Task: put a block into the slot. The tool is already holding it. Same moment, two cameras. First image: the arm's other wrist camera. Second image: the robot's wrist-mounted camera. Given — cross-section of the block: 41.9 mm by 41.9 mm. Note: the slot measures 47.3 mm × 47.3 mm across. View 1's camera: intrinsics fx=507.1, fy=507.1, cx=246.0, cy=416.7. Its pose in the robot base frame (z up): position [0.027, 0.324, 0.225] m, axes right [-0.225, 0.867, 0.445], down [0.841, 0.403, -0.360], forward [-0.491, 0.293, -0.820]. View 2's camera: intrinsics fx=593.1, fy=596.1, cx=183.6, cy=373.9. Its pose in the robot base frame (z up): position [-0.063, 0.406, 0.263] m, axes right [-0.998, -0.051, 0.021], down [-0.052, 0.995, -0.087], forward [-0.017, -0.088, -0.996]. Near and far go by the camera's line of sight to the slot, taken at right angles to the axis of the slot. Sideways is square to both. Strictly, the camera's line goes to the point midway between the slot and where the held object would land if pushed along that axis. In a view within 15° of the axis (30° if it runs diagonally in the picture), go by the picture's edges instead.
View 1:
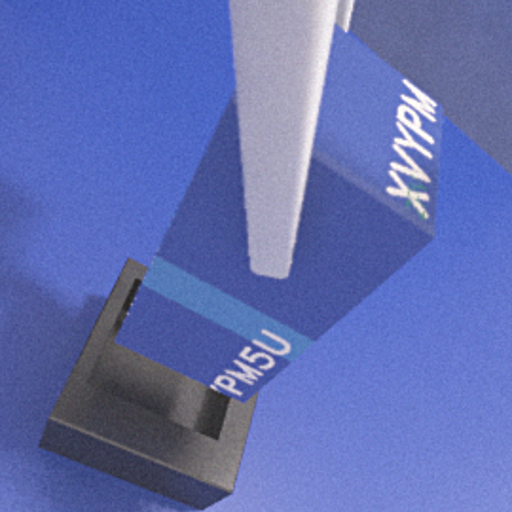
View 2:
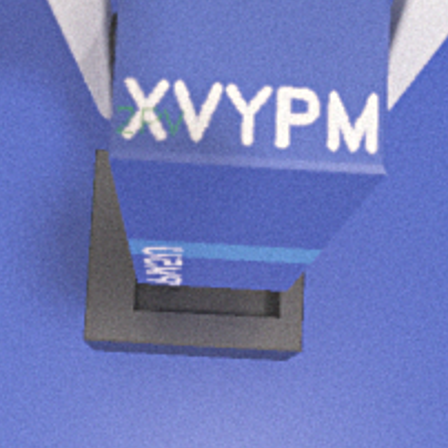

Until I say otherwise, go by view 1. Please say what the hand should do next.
It's lined up and straight, so slide it straight in.
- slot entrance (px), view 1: (175, 357)
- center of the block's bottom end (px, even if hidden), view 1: (200, 322)
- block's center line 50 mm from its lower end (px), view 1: (279, 211)
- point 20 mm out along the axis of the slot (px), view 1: (196, 328)
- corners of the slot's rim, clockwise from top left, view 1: (135, 277), (248, 336), (218, 441), (86, 382)
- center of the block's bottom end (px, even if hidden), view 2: (215, 215)
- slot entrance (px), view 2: (210, 242)
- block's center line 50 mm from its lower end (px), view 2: (234, 127)
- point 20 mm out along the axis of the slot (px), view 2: (214, 221)
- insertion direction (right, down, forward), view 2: [-0.02, 0.09, 1.00]
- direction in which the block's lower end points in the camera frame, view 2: [-0.02, 0.09, 1.00]
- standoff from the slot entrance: 23.8 mm
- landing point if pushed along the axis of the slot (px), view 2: (210, 241)
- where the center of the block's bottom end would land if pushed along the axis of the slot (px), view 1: (175, 356)
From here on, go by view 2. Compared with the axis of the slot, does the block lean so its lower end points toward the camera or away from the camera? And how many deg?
0.0 degrees
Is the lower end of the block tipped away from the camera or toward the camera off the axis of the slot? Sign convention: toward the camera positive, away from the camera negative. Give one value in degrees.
0.0
